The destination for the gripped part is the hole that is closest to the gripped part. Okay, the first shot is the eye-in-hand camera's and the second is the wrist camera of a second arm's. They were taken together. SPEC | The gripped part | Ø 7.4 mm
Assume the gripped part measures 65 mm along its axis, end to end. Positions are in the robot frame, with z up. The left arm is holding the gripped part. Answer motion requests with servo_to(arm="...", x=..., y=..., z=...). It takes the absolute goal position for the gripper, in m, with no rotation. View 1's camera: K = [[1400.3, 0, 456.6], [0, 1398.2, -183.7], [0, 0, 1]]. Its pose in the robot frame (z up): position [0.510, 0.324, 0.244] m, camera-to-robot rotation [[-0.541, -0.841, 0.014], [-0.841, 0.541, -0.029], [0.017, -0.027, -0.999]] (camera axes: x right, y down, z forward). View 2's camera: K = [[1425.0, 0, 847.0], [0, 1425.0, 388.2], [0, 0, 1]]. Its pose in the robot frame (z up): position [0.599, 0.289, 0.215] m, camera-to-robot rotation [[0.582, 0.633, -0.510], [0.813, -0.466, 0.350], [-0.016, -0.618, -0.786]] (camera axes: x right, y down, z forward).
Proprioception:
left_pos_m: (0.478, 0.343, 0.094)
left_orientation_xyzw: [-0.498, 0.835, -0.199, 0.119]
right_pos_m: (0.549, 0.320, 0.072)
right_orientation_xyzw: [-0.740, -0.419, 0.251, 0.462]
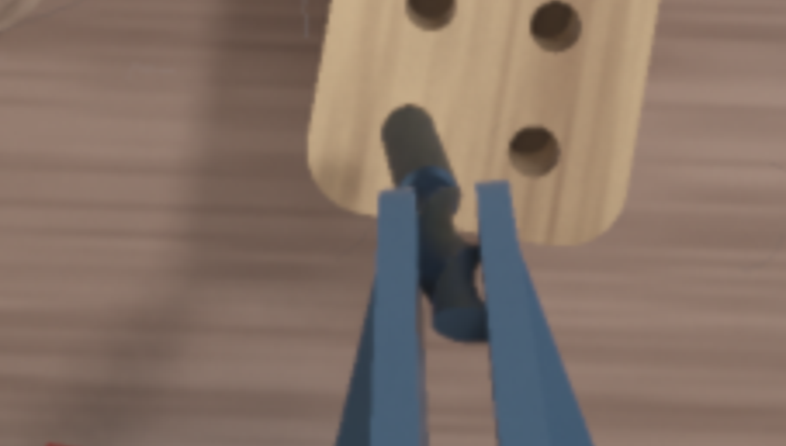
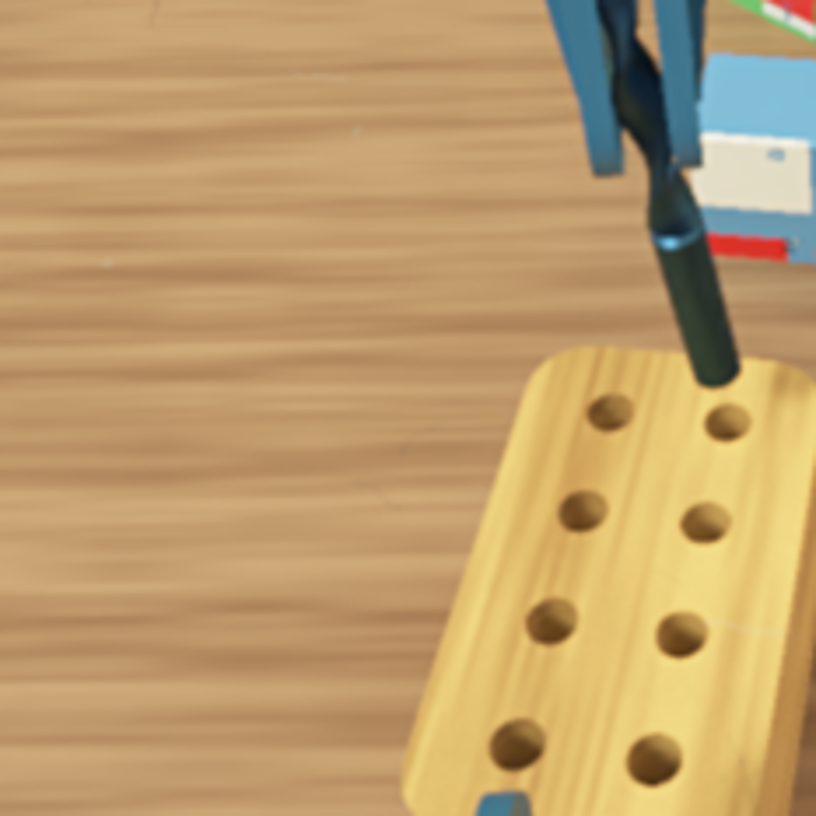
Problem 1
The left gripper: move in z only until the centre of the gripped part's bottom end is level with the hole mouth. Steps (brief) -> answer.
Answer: Now at (0.478, 0.343, 0.094)
Move by (0.000, 0.000, -0.016)
x: 0.478 + 0.000 = 0.478
y: 0.343 + 0.000 = 0.343
z: 0.094 - 0.016 = 0.078
=> servo_to(arm="left", x=0.478, y=0.343, z=0.078)
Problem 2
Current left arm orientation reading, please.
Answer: [-0.498, 0.835, -0.199, 0.119]
